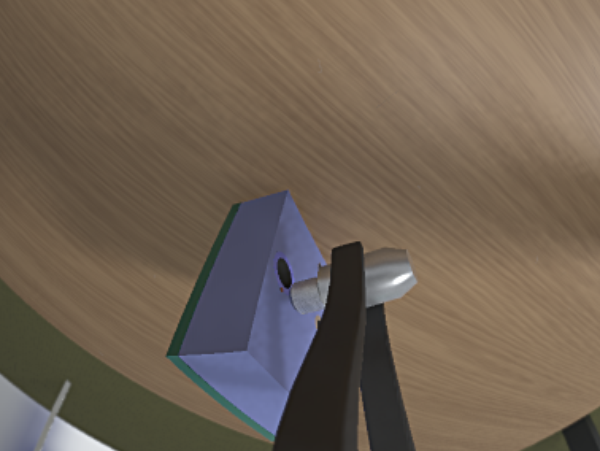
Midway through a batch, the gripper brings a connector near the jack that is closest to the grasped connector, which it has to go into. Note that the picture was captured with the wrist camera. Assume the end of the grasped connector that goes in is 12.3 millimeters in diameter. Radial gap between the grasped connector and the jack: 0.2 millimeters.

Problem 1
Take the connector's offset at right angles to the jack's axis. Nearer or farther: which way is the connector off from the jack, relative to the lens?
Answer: Nearer
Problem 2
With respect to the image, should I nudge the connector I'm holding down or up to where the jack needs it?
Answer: up
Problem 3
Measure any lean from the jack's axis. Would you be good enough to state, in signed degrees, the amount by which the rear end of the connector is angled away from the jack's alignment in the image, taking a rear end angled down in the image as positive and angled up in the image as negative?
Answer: -2.2°
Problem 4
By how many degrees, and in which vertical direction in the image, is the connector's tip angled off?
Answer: 2.2° down
